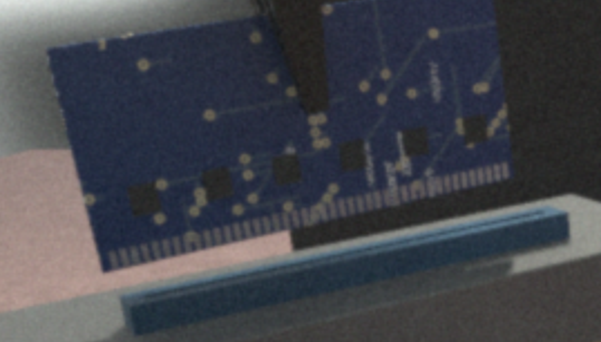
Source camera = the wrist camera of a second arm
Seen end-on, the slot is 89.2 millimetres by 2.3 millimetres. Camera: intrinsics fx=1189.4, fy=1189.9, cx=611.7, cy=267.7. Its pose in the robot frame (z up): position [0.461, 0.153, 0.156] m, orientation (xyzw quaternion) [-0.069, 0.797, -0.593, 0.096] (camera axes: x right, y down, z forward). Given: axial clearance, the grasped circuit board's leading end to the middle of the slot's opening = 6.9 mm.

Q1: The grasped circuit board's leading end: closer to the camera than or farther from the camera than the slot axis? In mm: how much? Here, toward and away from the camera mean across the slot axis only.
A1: Farther, 1.8 mm
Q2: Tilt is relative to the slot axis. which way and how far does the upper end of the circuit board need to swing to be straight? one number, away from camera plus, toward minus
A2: +4.3°
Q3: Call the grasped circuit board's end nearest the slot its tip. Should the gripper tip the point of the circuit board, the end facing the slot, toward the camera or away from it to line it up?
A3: Toward the camera
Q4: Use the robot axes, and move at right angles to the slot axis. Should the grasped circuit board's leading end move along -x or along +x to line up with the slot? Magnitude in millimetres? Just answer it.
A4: -x, 7.1 mm
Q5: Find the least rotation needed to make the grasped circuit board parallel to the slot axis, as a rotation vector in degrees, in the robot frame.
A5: [5, 0, 0]
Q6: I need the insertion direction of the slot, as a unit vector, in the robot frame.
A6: [0.00, 0.00, -1.00]
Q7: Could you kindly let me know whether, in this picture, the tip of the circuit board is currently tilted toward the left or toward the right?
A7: The tip is tilted toward the right.
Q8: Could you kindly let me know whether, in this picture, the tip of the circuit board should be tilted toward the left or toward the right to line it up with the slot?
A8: The tip should be tilted toward the left.
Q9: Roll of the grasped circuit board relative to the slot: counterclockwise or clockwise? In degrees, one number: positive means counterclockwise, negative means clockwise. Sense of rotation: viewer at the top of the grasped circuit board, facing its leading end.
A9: -3.6
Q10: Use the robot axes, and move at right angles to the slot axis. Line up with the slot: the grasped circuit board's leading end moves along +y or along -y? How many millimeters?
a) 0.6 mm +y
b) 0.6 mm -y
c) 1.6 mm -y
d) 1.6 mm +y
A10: c
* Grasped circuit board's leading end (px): [323, 221]
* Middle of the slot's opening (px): [361, 250]
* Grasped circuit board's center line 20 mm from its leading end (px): [306, 129]
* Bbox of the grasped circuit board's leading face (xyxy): [113, 178, 505, 271]
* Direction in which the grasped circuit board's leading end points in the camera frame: [0.09, 0.93, 0.35]
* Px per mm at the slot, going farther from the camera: 1.2
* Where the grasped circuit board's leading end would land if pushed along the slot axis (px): [327, 252]
